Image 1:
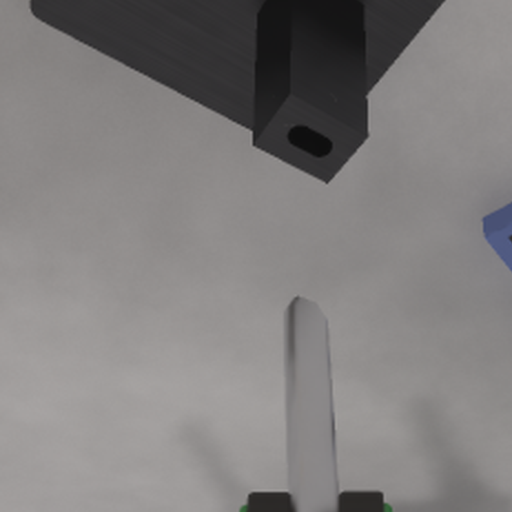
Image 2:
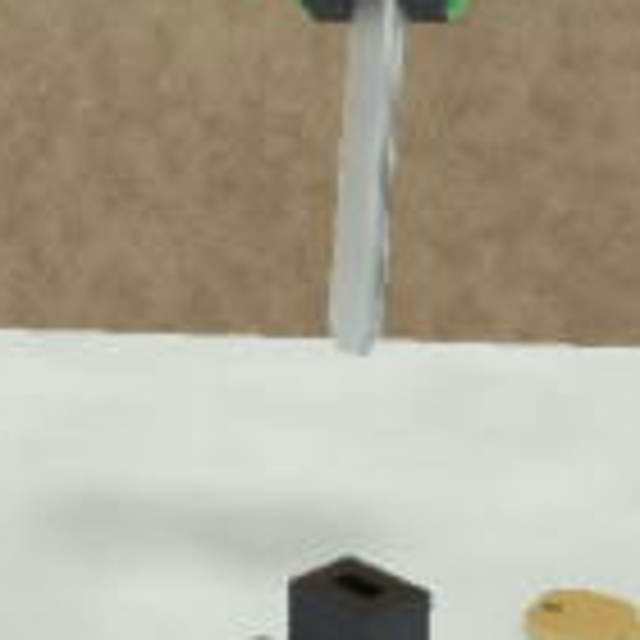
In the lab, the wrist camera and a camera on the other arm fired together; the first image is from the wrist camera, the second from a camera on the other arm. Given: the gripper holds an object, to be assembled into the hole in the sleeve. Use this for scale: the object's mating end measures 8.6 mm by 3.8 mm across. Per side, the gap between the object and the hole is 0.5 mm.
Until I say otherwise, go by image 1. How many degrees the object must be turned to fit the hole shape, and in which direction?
6° clockwise

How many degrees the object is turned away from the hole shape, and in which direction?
6° counterclockwise

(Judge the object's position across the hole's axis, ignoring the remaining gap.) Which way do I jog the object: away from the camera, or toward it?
toward

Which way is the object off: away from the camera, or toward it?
away

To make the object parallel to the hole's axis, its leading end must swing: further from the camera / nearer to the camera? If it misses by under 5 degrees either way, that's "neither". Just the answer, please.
Nearer

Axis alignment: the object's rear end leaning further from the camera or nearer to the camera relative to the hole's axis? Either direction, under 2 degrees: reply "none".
Nearer

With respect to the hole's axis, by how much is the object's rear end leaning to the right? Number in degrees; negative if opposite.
2

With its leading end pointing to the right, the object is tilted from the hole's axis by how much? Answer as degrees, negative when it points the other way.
-2
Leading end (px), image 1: (304, 304)
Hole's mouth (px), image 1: (310, 141)
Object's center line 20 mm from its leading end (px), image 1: (308, 384)
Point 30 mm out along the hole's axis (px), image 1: (310, 263)
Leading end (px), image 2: (352, 353)
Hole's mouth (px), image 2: (358, 585)
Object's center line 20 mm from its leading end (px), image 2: (363, 211)
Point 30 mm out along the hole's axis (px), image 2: (360, 403)
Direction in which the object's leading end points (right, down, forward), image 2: [-0.05, 0.95, 0.30]
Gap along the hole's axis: 38.1 mm
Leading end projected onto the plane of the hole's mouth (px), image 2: (351, 588)
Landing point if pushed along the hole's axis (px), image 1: (305, 146)
